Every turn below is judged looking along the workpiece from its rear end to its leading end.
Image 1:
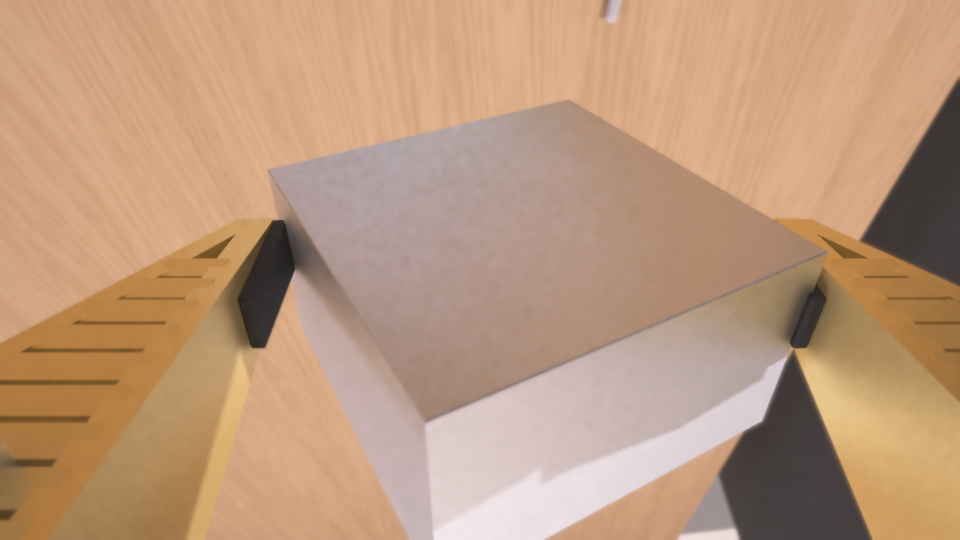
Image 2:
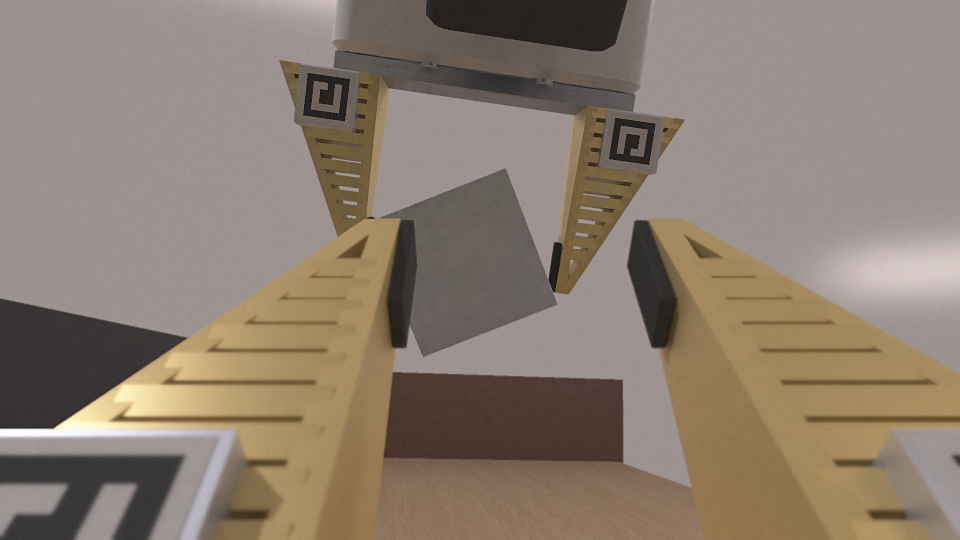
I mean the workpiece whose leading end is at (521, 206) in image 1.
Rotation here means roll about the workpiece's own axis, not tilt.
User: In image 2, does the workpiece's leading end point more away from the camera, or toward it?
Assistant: Toward
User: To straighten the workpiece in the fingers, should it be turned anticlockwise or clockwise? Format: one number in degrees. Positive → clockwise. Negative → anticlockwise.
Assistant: -29
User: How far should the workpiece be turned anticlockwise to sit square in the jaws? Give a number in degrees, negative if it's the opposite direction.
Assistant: +29
